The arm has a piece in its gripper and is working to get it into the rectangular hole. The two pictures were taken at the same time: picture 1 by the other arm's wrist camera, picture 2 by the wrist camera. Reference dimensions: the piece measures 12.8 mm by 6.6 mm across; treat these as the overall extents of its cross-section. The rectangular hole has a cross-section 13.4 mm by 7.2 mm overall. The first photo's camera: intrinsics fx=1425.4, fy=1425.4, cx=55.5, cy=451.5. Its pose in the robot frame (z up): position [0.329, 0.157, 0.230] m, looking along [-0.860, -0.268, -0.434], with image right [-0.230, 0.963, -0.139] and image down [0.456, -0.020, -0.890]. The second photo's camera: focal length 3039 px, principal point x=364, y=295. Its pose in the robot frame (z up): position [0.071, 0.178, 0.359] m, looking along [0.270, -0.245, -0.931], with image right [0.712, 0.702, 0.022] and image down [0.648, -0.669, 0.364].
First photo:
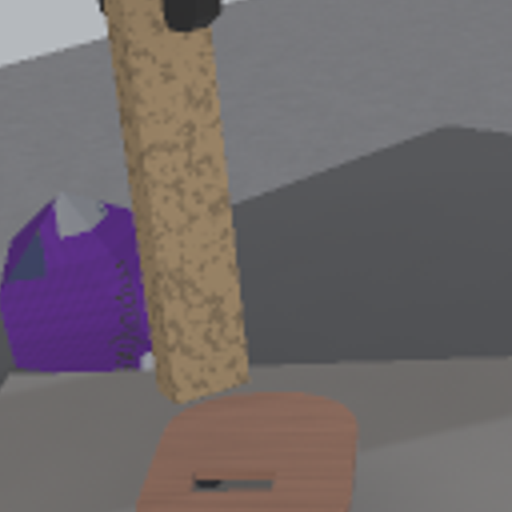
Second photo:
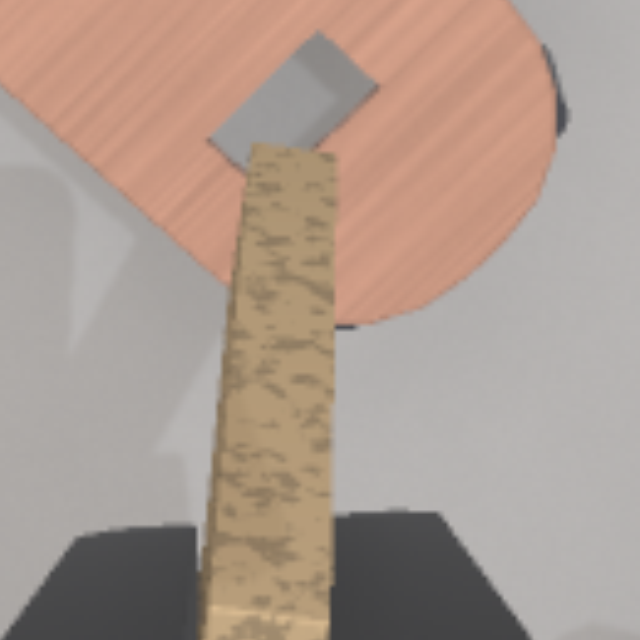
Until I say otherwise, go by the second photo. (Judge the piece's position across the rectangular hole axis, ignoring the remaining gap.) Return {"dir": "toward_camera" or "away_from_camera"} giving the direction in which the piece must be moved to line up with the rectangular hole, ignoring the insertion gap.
{"dir": "toward_camera"}

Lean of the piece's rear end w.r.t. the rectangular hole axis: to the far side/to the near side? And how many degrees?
Far side, 0.6 degrees

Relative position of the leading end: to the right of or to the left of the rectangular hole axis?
Left

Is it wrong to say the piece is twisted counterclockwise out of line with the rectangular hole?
No

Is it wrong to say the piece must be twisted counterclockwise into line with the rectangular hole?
Yes

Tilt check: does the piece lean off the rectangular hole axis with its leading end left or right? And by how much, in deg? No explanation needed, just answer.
Right, 1.0 degrees

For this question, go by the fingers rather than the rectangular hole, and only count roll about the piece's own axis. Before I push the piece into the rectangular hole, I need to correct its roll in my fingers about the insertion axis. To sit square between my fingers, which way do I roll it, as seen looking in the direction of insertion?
Counterclockwise

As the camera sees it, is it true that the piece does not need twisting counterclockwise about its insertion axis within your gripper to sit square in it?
No

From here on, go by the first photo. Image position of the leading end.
x=203, y=387

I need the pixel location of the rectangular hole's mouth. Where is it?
x=233, y=480

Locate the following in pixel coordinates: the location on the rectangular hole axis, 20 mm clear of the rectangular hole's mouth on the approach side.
x=222, y=368

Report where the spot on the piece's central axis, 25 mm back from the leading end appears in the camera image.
x=184, y=235

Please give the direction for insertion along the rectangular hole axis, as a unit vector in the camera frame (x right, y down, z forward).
[0.14, 0.89, 0.43]

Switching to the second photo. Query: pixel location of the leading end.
x=282, y=224

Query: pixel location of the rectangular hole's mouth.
x=292, y=114

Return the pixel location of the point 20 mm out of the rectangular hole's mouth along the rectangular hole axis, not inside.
x=292, y=195

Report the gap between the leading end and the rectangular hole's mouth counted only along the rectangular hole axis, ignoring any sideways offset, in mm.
17.5 mm

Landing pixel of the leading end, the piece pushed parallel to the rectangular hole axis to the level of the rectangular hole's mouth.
x=282, y=152

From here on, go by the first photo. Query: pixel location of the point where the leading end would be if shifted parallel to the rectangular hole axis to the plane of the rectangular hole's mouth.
x=213, y=485

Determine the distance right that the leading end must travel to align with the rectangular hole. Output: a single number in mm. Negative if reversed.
3.2

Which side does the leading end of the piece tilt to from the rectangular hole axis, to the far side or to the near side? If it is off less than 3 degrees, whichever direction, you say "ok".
ok
